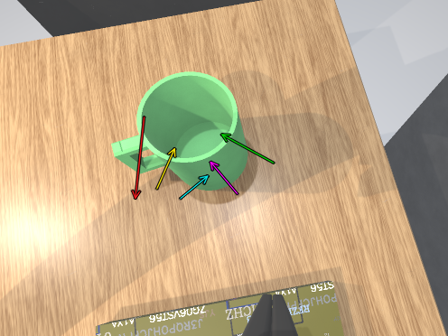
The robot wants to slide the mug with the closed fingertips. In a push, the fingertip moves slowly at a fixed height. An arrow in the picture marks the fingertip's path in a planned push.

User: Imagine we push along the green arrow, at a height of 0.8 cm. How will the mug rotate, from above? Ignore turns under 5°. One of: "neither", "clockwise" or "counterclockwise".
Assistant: counterclockwise
